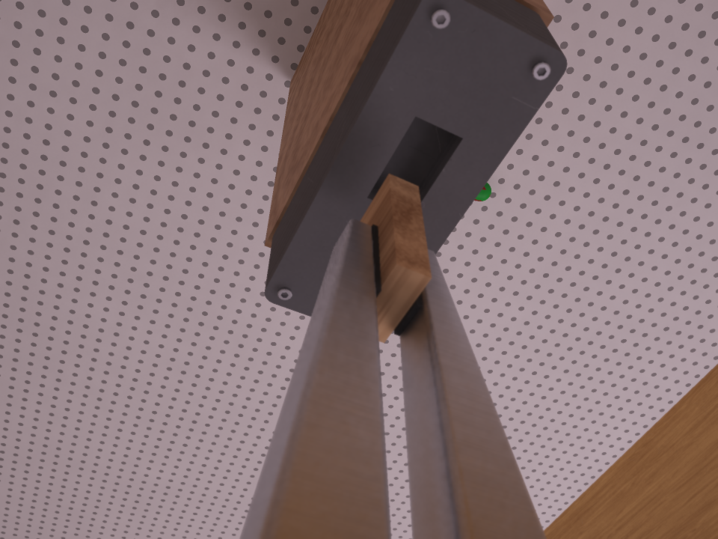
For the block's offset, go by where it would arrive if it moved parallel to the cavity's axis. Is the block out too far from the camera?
Yes
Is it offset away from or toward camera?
Away
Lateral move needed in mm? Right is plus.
8.5 mm
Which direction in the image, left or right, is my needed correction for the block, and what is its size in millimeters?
Right, 8.5 mm
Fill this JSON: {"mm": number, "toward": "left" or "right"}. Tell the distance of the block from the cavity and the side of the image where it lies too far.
{"mm": 8.5, "toward": "left"}
